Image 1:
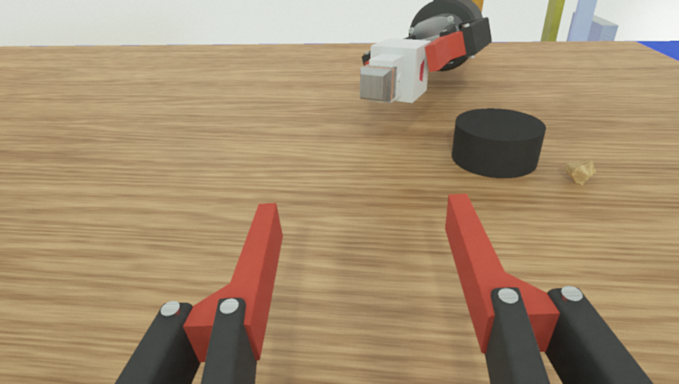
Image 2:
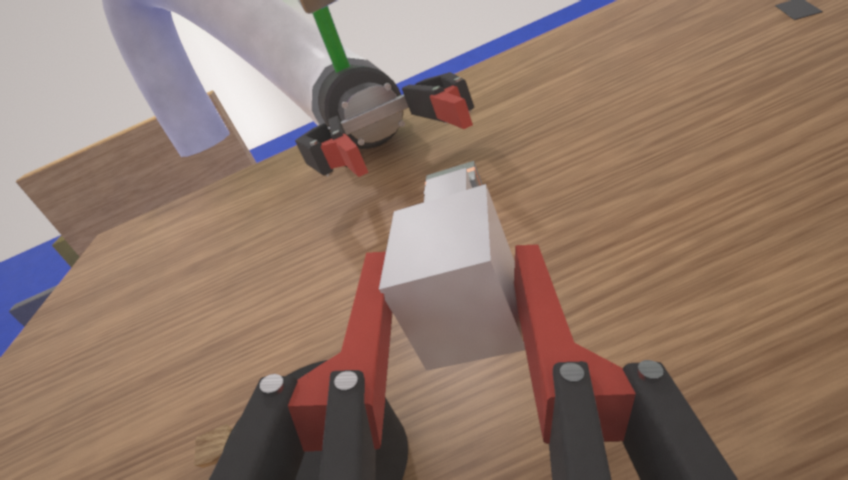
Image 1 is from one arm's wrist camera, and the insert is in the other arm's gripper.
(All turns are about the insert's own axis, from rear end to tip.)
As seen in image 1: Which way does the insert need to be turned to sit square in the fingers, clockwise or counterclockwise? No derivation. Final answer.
counterclockwise
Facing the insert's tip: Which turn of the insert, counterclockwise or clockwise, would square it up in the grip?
counterclockwise
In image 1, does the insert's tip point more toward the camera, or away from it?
toward
